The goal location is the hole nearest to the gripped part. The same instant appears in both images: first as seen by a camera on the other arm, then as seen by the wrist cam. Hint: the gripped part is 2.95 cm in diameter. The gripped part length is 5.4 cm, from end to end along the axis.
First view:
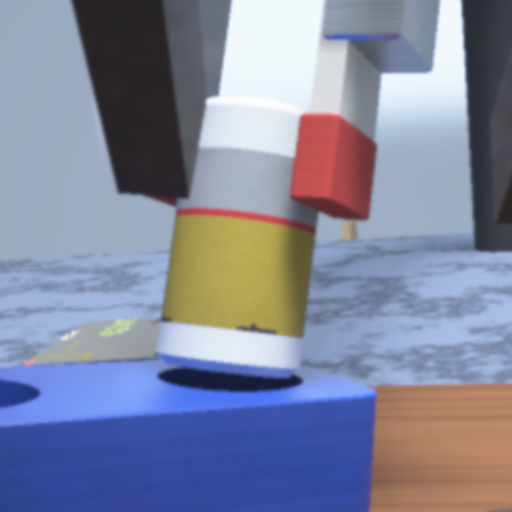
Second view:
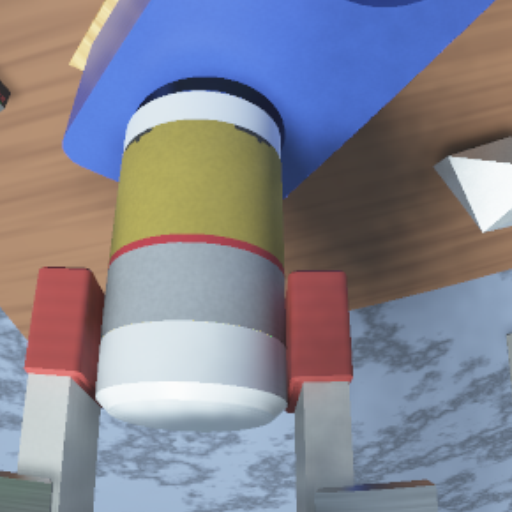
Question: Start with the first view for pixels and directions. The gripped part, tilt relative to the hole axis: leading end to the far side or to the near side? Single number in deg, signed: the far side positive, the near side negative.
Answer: -8
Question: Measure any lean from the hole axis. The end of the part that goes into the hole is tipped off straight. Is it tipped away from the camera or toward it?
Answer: toward
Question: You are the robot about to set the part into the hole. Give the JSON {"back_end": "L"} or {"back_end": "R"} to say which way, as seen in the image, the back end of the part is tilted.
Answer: {"back_end": "R"}
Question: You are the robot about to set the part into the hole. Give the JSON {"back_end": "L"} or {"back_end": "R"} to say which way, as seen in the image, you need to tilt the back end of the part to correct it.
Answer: {"back_end": "L"}
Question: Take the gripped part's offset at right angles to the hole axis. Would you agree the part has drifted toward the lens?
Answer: Yes
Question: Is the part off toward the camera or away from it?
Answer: toward
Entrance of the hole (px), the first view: (230, 377)
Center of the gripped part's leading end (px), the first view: (227, 369)
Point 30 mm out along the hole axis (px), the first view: (238, 234)
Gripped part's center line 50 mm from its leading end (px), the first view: (258, 133)
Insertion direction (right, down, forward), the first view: [-0.06, 1.00, 0.04]
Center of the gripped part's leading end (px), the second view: (203, 132)
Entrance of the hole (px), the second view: (208, 136)
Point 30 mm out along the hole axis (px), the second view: (200, 261)
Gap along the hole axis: 2.1 mm
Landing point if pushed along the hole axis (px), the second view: (204, 125)
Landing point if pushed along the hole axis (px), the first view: (226, 379)
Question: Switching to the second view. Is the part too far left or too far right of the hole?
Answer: left
